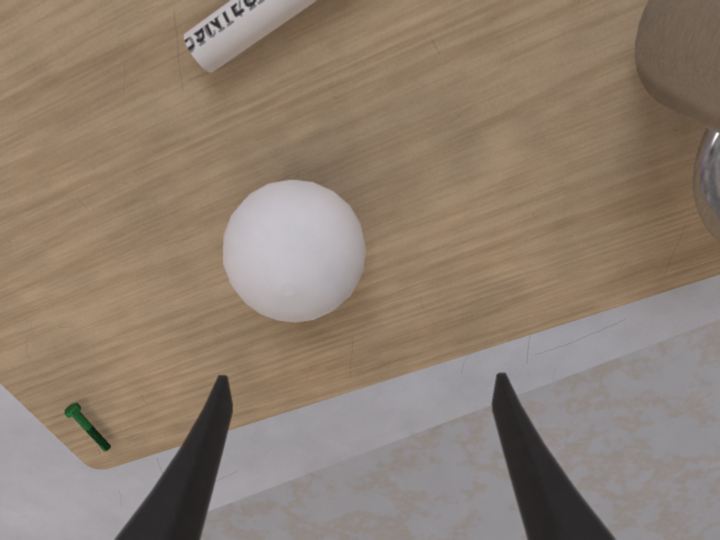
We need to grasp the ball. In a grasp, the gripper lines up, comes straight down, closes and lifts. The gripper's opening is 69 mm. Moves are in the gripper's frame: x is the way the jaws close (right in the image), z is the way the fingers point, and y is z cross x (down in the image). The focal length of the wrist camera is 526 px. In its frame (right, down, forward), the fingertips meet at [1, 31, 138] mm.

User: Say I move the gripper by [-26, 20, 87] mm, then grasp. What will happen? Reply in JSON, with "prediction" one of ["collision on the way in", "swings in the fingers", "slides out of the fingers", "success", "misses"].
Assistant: {"prediction": "success"}

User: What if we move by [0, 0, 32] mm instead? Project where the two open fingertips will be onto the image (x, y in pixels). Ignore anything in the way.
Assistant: [251, 318] and [471, 316]

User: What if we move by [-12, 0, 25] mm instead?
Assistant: [209, 332] and [436, 330]

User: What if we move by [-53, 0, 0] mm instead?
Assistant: [28, 392] and [291, 390]

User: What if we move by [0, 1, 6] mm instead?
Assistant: [235, 380] and [488, 378]

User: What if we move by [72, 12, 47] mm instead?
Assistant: [468, 318] and [664, 316]

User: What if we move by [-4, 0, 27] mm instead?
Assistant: [235, 328] and [461, 326]

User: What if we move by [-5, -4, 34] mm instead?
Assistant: [235, 303] and [455, 301]

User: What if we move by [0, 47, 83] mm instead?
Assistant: [283, 335] and [439, 333]
